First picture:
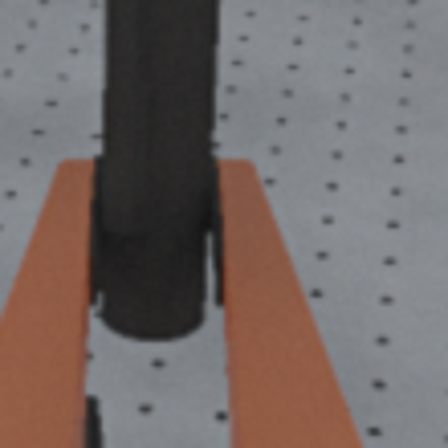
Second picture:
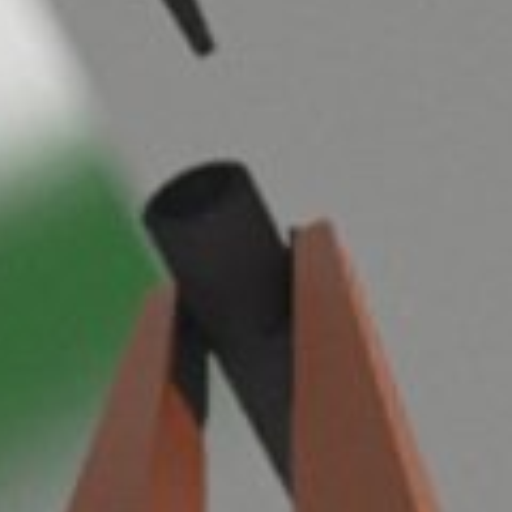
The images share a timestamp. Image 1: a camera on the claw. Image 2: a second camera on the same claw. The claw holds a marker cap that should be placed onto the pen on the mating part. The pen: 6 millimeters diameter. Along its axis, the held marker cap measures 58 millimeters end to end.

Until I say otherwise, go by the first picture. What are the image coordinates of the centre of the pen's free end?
(89, 400)

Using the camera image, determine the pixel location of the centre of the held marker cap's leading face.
(152, 317)

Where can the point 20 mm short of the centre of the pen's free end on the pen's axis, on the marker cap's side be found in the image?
(84, 228)

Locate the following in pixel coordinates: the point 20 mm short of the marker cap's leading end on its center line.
(158, 122)

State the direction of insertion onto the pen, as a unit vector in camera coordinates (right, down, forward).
[0.01, 0.85, 0.53]

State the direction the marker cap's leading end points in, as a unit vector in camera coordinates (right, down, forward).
[-0.02, 0.90, 0.44]

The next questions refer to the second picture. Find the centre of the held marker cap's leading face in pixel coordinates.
(193, 192)

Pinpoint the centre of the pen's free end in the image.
(206, 52)

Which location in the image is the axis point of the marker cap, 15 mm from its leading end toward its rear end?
(263, 329)

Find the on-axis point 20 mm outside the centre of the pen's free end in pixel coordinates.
(307, 254)

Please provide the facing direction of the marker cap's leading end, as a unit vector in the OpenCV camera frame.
[-0.40, -0.77, -0.49]

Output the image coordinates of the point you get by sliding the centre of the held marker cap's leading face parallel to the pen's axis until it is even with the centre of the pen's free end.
(138, 85)

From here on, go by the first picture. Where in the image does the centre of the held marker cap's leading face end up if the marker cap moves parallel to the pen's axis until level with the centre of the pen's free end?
(153, 404)

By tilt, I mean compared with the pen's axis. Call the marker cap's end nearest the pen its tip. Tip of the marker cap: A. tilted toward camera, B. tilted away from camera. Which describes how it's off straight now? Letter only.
A

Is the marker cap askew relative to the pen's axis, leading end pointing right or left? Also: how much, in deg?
2° left

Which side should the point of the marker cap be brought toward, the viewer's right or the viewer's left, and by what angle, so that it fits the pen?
The viewer's right, 2°
